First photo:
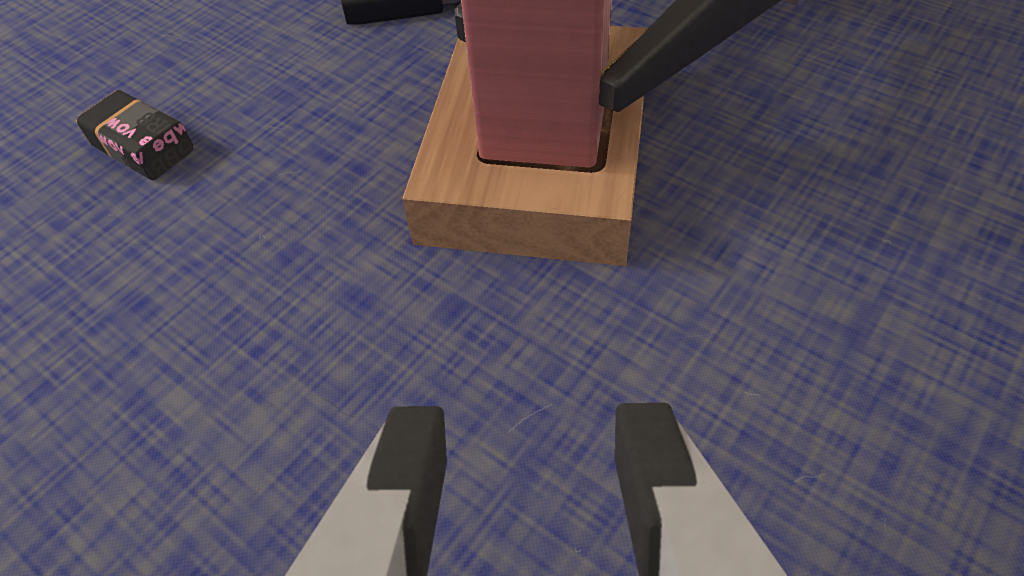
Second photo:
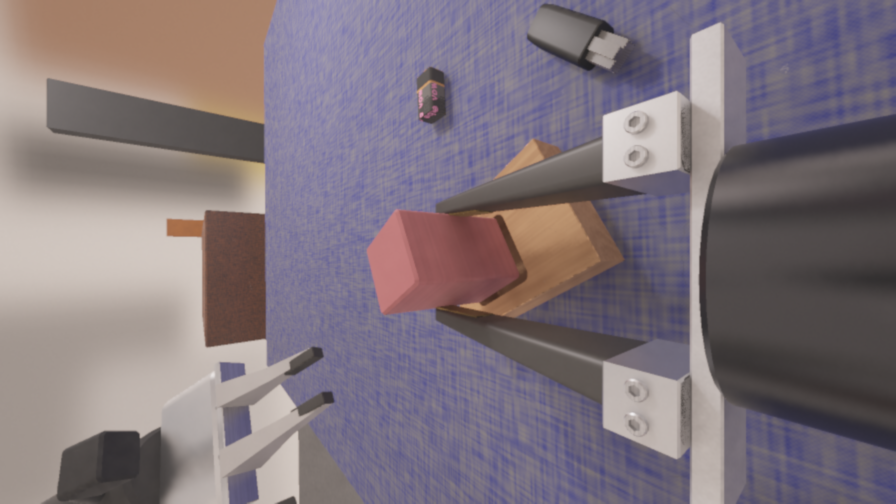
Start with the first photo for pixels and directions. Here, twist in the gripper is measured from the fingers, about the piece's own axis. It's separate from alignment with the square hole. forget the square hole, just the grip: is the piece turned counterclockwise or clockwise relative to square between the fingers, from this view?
counterclockwise
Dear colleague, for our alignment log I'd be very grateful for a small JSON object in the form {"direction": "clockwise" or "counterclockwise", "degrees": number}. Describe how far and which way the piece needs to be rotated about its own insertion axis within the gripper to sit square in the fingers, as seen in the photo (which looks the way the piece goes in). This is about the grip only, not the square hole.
{"direction": "clockwise", "degrees": 30}
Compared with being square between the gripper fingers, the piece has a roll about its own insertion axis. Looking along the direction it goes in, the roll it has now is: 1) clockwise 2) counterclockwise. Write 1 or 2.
2
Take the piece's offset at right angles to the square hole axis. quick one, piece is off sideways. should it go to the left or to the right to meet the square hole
to the right
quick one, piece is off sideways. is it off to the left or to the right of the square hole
to the left
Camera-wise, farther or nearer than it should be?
Nearer
